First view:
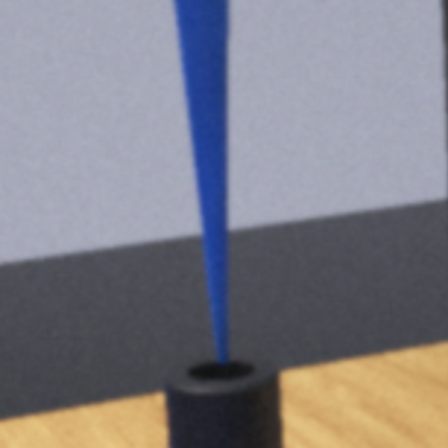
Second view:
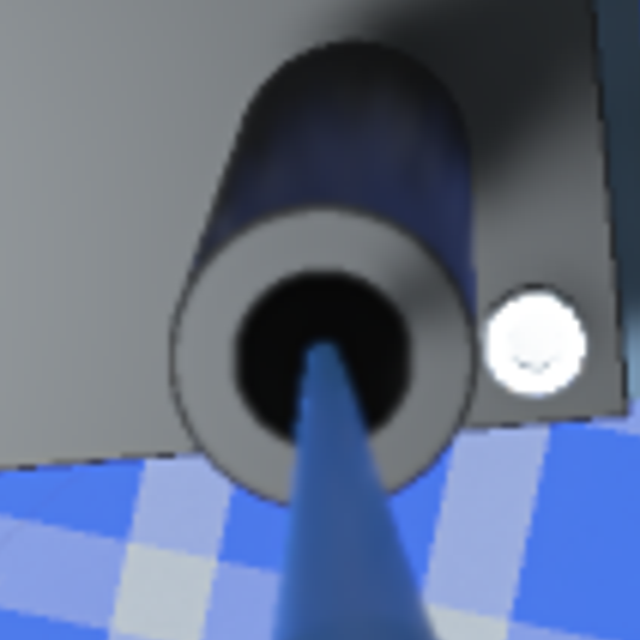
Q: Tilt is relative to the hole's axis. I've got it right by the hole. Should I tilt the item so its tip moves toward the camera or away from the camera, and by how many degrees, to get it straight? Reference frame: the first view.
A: Tip toward the camera, 4°
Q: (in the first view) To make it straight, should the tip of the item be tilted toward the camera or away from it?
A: The tip should be tilted 4° toward the camera.
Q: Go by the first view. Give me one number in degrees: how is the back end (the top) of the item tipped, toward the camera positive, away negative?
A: +4°
